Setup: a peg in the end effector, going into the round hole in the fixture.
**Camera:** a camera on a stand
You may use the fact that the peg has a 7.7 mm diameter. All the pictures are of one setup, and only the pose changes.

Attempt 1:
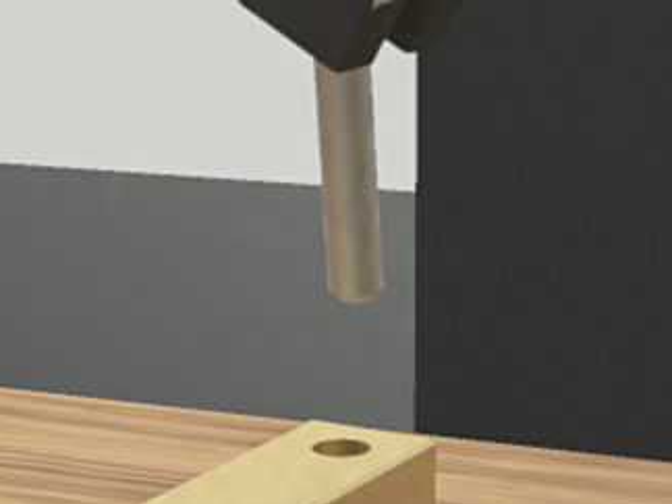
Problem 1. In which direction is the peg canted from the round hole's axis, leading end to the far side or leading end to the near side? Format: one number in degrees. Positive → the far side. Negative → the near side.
7
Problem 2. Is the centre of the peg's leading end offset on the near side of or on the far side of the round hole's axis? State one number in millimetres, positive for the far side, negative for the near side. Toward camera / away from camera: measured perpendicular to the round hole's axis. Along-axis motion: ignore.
3.5

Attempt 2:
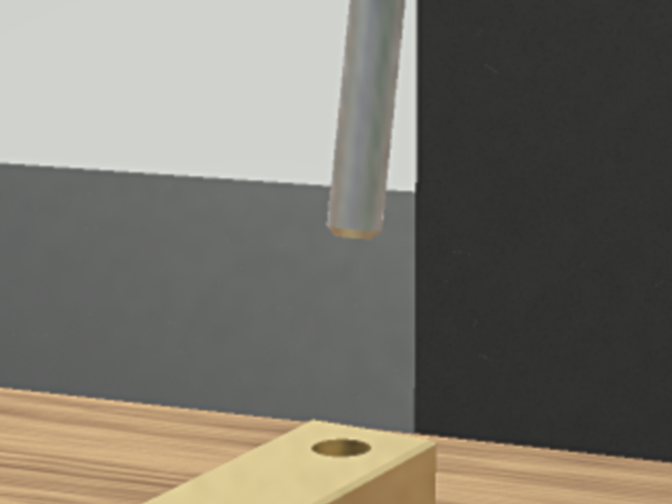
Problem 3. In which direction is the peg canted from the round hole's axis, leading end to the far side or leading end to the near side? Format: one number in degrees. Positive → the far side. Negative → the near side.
-10
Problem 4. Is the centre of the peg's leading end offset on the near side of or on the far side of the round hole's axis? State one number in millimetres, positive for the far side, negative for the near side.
3.6
